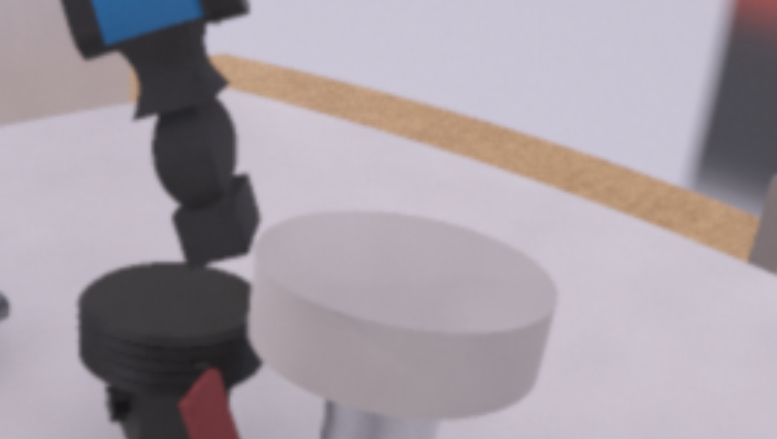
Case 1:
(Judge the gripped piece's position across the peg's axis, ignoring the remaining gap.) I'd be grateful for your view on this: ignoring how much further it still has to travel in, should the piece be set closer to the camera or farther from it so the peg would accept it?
closer
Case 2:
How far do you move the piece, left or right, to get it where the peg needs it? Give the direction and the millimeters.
10.4 mm left
